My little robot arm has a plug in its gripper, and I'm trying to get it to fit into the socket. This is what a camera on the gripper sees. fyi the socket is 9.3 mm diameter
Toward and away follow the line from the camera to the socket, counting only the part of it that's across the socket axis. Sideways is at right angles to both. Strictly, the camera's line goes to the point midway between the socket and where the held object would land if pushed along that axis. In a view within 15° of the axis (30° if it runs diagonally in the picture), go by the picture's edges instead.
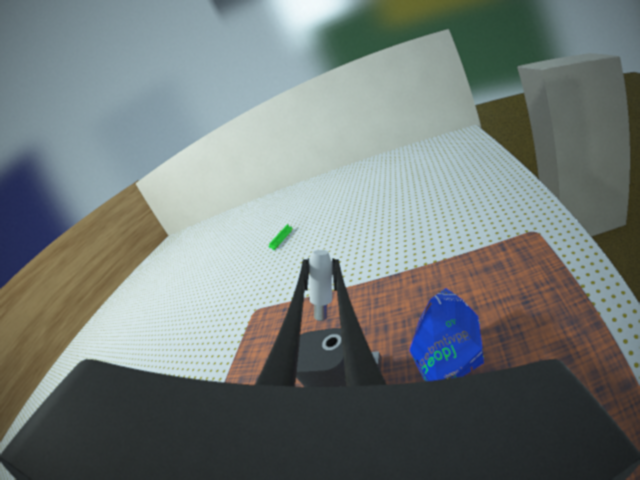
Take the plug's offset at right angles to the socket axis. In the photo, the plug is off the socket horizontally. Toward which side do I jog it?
The left side

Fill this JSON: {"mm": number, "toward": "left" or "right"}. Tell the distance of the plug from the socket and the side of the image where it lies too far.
{"mm": 2, "toward": "right"}

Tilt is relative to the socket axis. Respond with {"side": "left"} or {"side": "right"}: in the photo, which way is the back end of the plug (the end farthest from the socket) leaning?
{"side": "right"}

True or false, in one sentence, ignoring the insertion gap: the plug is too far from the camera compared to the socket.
True, it is too far from the camera.

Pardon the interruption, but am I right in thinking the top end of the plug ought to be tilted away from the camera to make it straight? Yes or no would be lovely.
No

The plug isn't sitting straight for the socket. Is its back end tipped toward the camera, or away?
Away

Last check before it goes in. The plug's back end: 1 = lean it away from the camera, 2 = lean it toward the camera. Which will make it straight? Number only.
2
